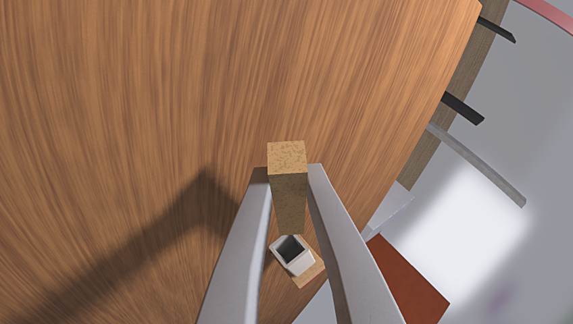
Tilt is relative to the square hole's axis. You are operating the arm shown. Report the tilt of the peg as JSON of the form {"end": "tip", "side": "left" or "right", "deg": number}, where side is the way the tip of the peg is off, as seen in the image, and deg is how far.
{"end": "tip", "side": "left", "deg": 9}
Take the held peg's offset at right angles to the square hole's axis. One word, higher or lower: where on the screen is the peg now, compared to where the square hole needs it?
higher
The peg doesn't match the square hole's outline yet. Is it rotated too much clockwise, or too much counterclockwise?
It's rotated too much clockwise.
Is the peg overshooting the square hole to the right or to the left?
right
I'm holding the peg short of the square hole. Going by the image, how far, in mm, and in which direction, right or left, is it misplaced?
7.0 mm, right
